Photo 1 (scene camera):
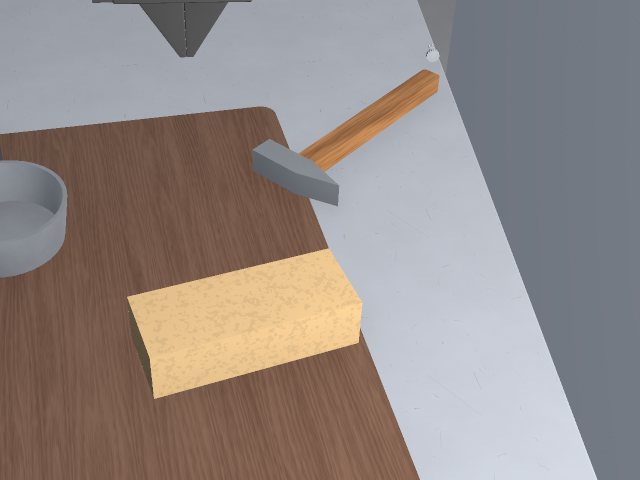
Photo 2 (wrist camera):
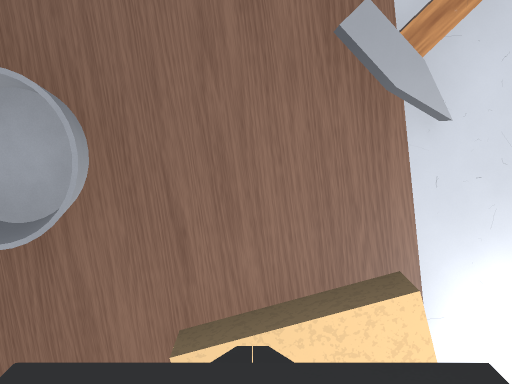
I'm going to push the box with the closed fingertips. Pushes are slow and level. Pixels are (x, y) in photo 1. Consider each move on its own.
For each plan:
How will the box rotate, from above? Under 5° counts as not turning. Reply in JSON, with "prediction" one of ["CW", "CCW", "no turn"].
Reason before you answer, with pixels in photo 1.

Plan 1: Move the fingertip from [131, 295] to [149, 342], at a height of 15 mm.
Center of mass: [245, 320]
Looking along the push, its line passes 73 mm right of the center of mass.
Pushing on the right turns it counterclockwise.
Answer: {"prediction": "CCW"}

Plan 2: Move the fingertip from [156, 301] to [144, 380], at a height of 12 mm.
Center of mass: [245, 320]
Looking along the push, its line passes 71 mm right of the center of mass.
Pushing on the right turns it counterclockwise.
Answer: {"prediction": "CCW"}
